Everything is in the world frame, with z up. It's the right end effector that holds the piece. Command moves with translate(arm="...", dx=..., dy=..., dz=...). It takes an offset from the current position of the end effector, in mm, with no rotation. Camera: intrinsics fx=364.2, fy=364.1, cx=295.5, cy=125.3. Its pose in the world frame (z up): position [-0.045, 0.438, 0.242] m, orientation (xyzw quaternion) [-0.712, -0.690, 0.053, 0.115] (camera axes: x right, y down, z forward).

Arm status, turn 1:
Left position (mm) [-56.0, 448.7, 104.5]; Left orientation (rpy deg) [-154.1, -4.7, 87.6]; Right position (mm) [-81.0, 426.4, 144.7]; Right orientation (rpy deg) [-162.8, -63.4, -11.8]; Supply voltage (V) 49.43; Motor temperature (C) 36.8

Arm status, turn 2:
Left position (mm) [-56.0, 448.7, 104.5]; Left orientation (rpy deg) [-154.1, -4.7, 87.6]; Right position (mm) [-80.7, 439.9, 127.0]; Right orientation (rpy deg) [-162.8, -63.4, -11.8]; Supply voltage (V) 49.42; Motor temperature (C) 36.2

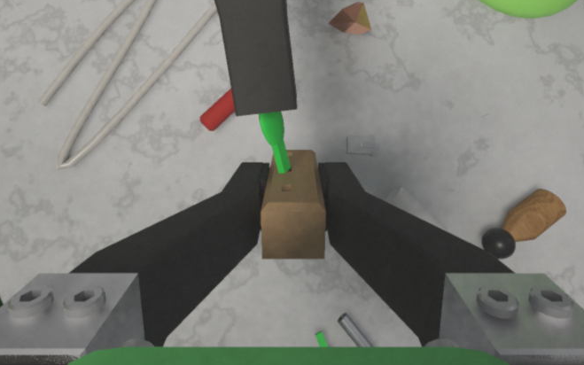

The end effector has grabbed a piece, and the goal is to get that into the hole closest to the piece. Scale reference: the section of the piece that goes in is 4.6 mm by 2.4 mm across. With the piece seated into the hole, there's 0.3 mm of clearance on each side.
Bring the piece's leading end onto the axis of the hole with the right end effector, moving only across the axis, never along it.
translate(arm="right", dx=-1.9, dy=1.2, dz=-3.7)

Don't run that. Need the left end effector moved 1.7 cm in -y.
translate(arm="left", dx=0.0, dy=-17.0, dz=0.0)
